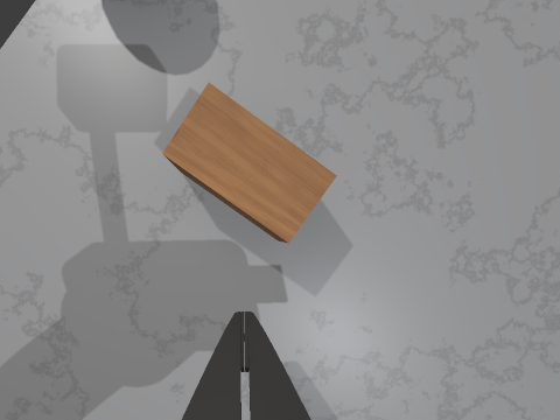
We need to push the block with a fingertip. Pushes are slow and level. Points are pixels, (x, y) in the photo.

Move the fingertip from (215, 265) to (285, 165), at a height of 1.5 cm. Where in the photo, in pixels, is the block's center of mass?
(248, 174)

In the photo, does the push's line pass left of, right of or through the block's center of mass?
Right of it

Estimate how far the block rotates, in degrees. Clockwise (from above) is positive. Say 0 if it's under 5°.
-48
